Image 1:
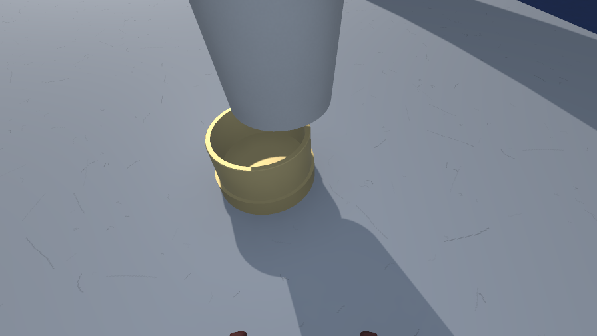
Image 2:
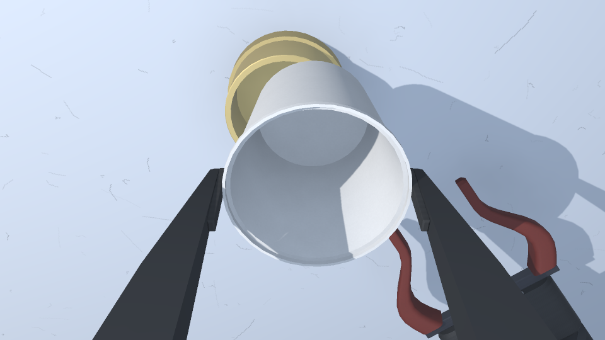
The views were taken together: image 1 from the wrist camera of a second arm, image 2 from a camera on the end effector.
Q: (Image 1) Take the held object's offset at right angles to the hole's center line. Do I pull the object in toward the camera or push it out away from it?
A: Push it out away from the camera, 3.5 mm.
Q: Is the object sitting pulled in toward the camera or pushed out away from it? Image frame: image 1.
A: Pulled in toward the camera, 3.5 mm.
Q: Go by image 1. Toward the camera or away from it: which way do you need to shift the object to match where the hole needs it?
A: Away
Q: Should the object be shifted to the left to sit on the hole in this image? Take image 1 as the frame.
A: Yes
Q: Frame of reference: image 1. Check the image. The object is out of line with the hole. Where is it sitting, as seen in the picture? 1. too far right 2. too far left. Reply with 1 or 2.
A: 1
